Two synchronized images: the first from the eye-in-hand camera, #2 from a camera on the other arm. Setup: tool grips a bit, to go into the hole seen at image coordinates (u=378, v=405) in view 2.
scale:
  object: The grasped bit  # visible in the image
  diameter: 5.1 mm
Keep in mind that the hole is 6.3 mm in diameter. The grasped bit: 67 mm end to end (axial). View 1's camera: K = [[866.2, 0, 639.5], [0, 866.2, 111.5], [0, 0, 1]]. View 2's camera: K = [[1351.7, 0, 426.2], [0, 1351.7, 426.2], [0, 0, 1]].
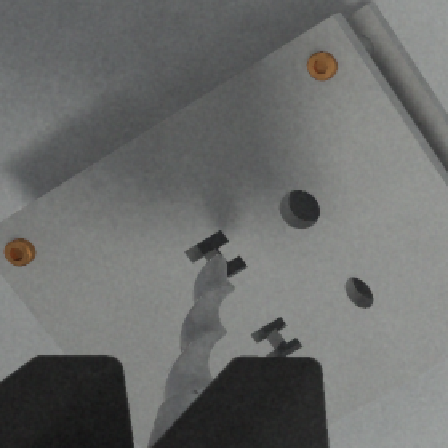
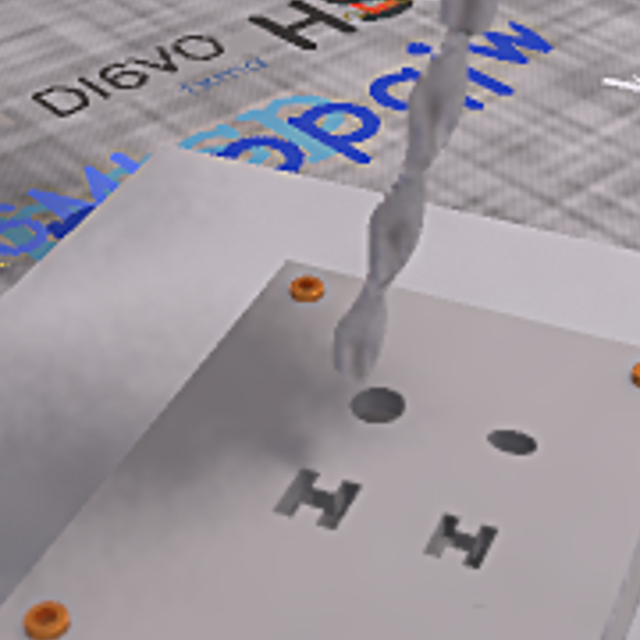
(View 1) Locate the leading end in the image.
[218, 270]

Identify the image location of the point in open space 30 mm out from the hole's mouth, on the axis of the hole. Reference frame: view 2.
[374, 177]

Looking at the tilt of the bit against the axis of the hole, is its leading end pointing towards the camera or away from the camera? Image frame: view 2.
Towards

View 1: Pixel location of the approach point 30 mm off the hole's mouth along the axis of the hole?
[204, 291]

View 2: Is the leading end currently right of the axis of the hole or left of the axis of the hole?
Left

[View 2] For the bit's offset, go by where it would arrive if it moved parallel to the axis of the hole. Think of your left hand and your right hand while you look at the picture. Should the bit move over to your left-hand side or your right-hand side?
It should move over to the right-hand side.

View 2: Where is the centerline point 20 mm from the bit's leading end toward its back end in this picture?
[405, 196]

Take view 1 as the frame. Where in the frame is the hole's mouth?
[299, 209]

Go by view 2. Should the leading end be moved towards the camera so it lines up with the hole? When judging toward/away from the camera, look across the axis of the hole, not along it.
No

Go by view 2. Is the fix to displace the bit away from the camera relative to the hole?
Yes

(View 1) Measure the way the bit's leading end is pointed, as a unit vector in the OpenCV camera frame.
[-0.35, -0.23, 0.91]

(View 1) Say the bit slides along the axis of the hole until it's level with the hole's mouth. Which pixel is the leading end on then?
[255, 240]

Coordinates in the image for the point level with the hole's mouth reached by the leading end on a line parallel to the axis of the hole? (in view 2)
[350, 456]

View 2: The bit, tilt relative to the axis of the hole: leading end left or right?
Left

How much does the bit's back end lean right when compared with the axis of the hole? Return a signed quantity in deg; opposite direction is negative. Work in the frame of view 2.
18

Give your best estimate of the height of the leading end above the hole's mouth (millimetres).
12

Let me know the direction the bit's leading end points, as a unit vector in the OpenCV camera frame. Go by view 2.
[-0.31, 0.82, 0.48]

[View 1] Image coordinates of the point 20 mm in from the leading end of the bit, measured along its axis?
[203, 336]

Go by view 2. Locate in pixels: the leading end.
[347, 371]
